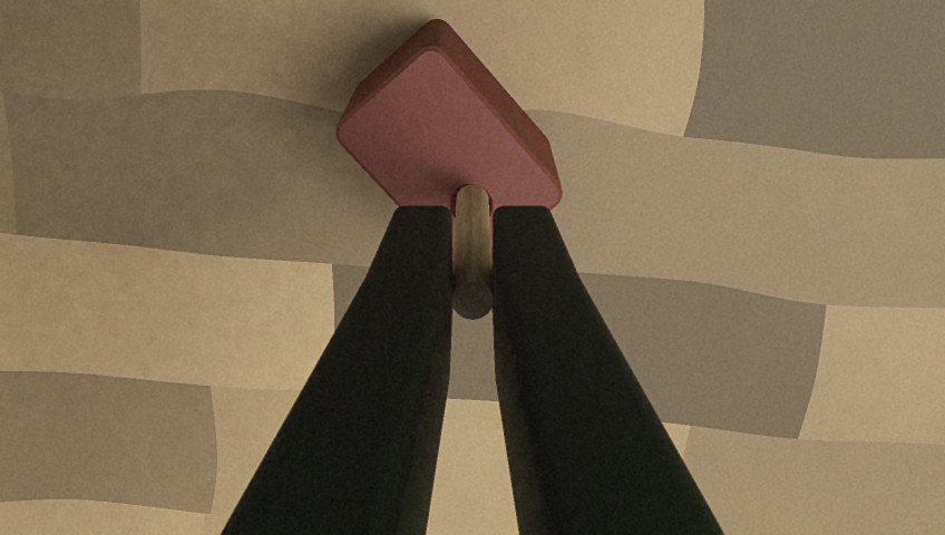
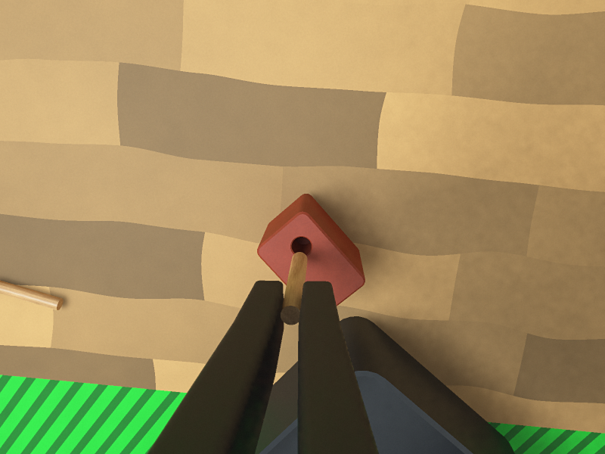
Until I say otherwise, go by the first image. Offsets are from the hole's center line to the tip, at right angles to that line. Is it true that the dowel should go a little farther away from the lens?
Yes
